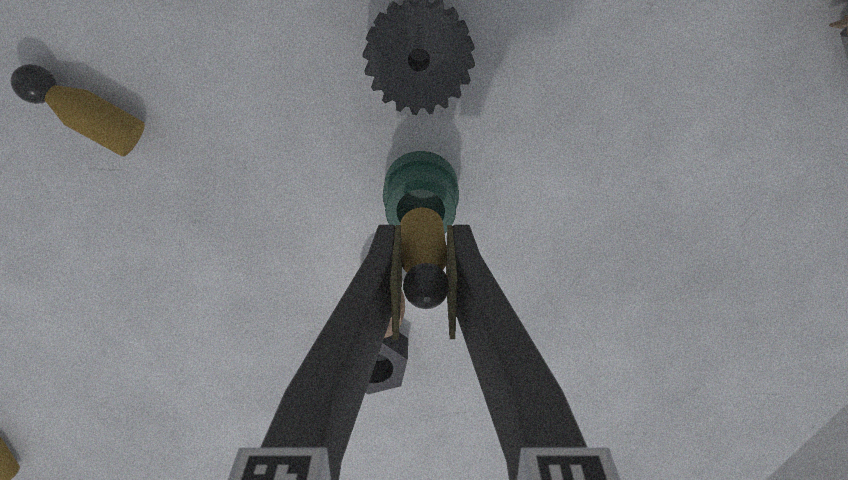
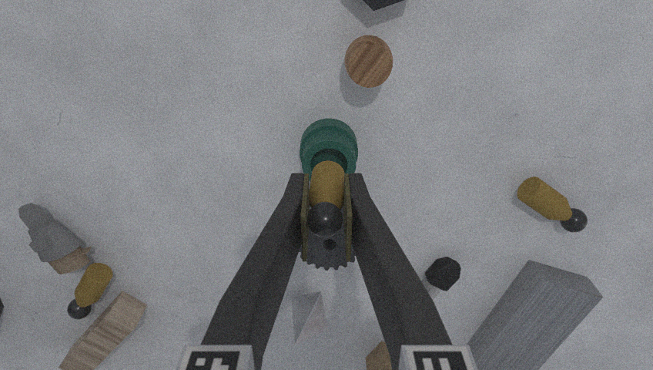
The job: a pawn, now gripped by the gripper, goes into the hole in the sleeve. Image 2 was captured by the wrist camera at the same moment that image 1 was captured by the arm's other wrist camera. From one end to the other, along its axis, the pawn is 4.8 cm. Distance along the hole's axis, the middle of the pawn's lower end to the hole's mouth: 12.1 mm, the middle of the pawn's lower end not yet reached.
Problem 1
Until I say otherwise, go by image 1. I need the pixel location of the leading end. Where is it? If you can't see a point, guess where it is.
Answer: x=421, y=226

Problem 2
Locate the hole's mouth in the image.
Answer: x=420, y=211

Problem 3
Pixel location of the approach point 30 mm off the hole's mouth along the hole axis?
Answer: x=420, y=248

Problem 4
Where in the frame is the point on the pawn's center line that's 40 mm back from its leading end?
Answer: x=425, y=284

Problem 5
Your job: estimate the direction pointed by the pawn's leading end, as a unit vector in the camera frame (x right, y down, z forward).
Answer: [-0.04, -0.50, 0.86]

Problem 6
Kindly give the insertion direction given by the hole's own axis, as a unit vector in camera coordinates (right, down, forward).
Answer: [0.00, -0.49, 0.87]

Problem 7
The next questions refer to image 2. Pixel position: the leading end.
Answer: x=328, y=175

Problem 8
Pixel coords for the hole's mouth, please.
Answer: x=329, y=165

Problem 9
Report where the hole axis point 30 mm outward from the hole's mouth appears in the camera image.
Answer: x=329, y=193

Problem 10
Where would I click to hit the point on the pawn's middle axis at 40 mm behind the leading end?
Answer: x=324, y=218

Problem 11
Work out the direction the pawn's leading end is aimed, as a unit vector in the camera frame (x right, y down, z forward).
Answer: [0.04, -0.48, 0.88]

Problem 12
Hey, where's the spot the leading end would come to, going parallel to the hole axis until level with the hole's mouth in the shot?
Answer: x=328, y=164

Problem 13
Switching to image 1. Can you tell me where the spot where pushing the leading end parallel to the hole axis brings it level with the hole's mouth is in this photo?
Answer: x=421, y=212

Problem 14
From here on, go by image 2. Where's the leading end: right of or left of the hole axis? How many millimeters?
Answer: left, 0.4 mm

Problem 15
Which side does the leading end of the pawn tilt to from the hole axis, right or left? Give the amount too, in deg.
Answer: right, 2°

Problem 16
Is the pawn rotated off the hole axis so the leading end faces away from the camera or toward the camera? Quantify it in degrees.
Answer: away, 1°

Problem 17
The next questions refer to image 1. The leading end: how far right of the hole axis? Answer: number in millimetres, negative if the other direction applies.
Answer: 0.4

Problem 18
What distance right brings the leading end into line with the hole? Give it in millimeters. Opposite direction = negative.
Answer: -0.4
